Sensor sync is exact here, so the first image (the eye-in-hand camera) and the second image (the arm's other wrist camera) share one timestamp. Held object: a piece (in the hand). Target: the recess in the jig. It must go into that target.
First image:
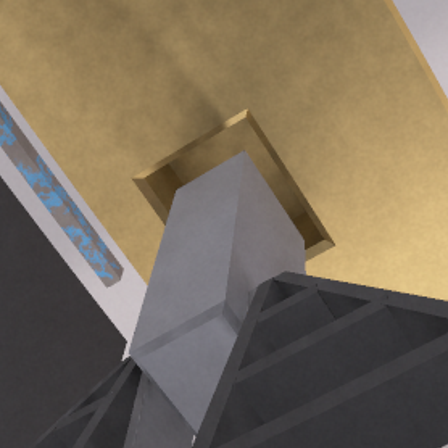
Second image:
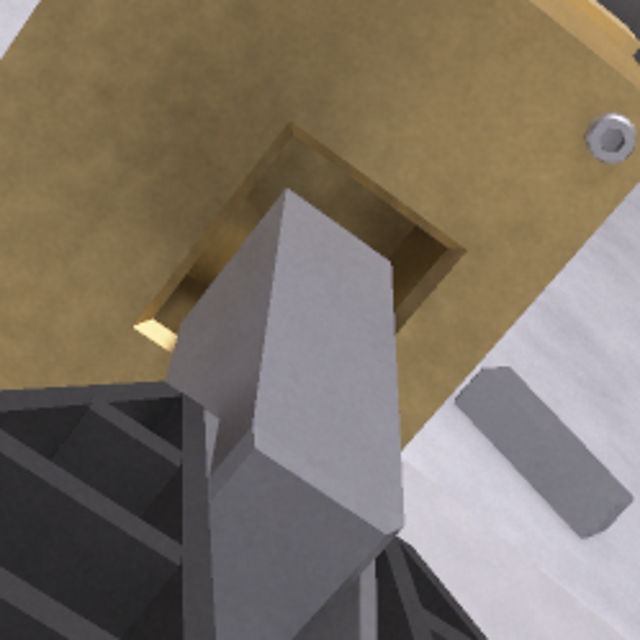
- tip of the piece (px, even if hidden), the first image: [241, 213]
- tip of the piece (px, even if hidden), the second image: [284, 290]
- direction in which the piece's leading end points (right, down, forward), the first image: [0.00, -0.49, 0.87]
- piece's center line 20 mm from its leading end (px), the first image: [234, 267]
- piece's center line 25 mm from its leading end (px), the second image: [271, 401]

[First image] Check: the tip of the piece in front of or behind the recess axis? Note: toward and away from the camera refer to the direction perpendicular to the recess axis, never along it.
in front
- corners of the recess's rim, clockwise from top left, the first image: [142, 180], [245, 119], [324, 242], [225, 297]

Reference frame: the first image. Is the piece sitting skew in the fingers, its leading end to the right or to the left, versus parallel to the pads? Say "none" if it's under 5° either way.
none
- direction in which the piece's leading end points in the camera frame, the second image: [0.00, -0.49, 0.87]

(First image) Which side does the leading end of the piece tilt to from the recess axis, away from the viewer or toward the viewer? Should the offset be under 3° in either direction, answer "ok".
ok

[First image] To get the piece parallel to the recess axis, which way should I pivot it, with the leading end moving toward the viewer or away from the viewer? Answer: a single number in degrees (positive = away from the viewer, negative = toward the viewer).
0
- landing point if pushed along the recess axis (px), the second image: [286, 280]
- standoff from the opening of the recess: 3 mm
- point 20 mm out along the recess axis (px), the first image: [227, 264]
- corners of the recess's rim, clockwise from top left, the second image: [292, 139], [448, 252], [302, 426], [150, 324]
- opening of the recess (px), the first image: [234, 211]
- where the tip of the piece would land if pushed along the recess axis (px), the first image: [242, 207]
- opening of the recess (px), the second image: [297, 288]
